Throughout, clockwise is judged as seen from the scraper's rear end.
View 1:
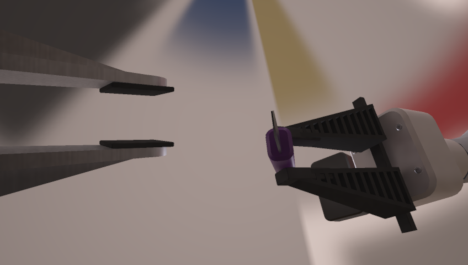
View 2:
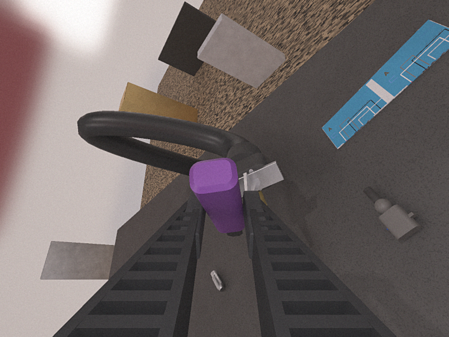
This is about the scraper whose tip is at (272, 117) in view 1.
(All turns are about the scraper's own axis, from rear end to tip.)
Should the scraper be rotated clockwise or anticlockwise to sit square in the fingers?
clockwise
